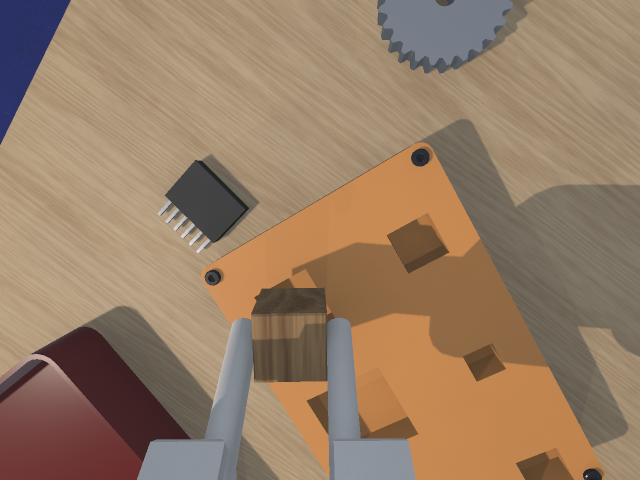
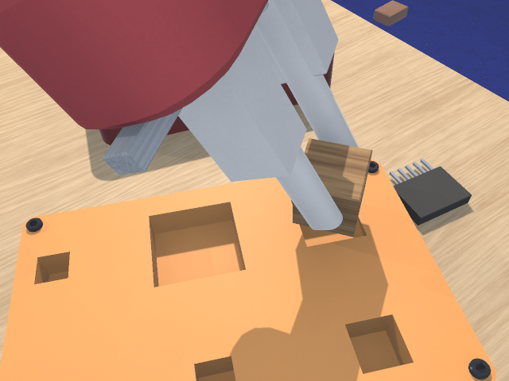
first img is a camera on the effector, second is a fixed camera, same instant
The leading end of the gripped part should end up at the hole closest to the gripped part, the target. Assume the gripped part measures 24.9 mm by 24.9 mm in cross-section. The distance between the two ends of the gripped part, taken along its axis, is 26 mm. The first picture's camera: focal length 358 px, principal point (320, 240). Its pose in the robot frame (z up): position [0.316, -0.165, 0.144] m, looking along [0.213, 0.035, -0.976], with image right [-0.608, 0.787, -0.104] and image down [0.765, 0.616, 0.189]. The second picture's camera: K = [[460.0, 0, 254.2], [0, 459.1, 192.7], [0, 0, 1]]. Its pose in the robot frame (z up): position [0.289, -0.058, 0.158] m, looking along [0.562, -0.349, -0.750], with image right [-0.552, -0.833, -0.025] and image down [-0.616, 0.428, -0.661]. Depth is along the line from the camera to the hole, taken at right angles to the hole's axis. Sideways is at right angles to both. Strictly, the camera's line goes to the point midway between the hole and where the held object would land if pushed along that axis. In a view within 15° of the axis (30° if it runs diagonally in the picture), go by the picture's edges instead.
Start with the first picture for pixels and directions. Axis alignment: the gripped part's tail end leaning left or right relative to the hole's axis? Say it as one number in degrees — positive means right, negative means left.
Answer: 7

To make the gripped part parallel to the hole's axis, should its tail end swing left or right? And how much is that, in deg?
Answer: left, 7 degrees

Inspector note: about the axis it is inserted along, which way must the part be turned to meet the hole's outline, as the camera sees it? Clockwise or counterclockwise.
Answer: counterclockwise

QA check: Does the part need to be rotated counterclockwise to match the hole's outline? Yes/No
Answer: Yes
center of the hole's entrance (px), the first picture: (295, 308)
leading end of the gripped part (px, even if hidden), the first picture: (293, 316)
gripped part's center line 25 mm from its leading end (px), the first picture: (290, 347)
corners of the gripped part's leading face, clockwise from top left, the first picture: (263, 289), (322, 288), (323, 343), (265, 344)
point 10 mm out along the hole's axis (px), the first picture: (290, 318)
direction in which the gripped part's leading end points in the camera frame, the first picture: [-0.02, -0.20, 0.98]
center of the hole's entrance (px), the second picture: (327, 217)
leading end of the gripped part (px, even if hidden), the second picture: (329, 205)
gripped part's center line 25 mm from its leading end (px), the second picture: (333, 169)
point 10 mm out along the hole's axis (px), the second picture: (329, 202)
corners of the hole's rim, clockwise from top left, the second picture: (290, 200), (346, 190), (367, 235), (307, 246)
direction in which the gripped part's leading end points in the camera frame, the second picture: [0.07, 0.57, 0.82]
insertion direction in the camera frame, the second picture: [0.03, 0.66, 0.75]
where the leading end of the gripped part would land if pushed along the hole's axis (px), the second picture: (327, 219)
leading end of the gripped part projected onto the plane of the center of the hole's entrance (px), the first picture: (297, 308)

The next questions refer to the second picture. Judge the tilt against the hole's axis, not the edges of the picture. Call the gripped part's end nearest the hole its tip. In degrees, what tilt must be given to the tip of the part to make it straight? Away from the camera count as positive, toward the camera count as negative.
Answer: -7°
